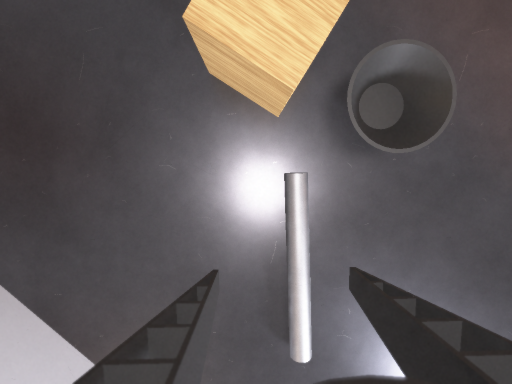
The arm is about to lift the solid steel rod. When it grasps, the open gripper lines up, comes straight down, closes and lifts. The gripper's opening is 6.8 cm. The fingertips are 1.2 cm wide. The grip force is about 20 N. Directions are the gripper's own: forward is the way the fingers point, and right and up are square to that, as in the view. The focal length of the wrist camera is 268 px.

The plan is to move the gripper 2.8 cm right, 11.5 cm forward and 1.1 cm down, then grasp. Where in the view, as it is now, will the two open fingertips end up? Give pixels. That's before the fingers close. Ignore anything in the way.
[263, 237] and [334, 236]

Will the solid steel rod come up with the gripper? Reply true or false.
false

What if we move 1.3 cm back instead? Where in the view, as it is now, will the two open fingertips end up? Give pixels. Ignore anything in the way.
[215, 293] and [359, 290]

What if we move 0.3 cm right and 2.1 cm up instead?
[223, 240] and [355, 237]
